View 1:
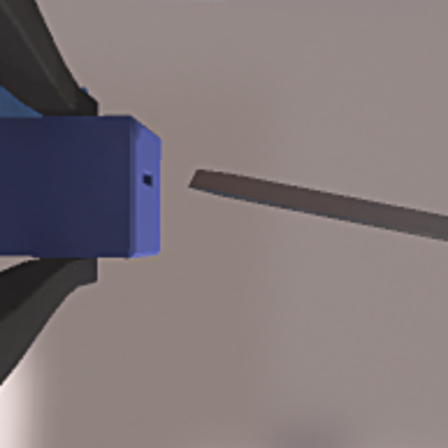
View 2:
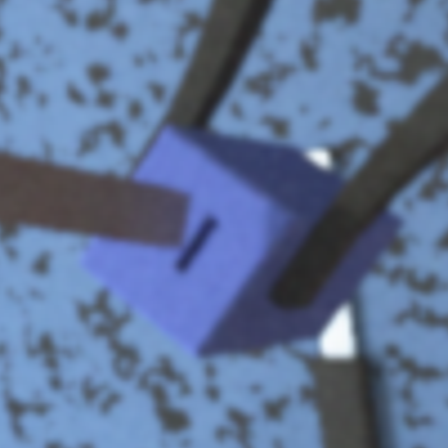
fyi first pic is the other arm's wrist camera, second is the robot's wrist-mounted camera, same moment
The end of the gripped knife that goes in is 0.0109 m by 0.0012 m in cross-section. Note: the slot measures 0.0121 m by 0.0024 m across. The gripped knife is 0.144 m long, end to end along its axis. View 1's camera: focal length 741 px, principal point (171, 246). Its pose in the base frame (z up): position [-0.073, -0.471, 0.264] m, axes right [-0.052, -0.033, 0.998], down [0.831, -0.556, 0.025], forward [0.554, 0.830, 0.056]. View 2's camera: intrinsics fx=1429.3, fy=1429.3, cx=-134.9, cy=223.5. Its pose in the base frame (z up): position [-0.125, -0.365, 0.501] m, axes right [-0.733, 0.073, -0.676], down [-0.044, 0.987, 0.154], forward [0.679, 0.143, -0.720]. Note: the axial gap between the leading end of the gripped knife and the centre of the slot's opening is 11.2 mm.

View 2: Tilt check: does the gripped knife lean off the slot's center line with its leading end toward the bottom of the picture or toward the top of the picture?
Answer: down

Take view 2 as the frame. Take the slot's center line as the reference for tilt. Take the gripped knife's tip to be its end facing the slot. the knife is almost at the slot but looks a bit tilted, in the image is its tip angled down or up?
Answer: its tip is angled down.

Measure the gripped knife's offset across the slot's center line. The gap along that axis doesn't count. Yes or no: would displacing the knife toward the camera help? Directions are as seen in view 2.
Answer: No

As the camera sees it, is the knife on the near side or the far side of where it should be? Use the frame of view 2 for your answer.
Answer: the near side

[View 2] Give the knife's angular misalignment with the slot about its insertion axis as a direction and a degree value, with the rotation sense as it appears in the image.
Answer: anticlockwise 27 deg

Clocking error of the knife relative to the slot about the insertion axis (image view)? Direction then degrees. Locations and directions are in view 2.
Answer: CCW 27 deg

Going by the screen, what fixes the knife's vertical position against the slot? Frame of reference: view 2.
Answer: Bring it lower

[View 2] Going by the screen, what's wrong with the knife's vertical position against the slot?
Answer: It's high

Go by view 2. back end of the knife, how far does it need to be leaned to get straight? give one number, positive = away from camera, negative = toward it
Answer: -10°

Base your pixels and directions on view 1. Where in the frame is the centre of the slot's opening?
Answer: (148, 178)

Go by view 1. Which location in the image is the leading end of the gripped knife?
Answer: (192, 178)

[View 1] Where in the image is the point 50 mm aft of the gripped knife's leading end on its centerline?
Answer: (417, 222)

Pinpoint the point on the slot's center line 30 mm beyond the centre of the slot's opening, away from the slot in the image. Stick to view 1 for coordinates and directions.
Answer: (277, 177)

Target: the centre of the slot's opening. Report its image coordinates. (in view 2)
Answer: (196, 244)

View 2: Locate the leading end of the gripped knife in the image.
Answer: (186, 221)

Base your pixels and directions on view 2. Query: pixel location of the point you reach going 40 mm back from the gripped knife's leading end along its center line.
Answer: (48, 196)

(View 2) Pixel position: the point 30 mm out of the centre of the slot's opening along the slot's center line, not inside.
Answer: (128, 244)

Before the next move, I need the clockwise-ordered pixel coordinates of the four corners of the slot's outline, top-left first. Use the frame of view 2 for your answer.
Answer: (209, 214), (219, 221), (184, 274), (174, 266)

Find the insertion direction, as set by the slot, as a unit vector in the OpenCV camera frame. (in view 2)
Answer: [0.58, 0.01, 0.82]

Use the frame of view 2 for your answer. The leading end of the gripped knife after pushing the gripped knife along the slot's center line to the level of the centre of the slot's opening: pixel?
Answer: (210, 222)

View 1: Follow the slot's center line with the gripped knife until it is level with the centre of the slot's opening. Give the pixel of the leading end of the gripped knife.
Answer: (144, 178)

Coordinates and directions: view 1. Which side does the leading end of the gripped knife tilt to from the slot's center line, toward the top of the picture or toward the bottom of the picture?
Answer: up

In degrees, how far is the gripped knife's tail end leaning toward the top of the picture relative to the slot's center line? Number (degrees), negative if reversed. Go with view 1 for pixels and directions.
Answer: -11
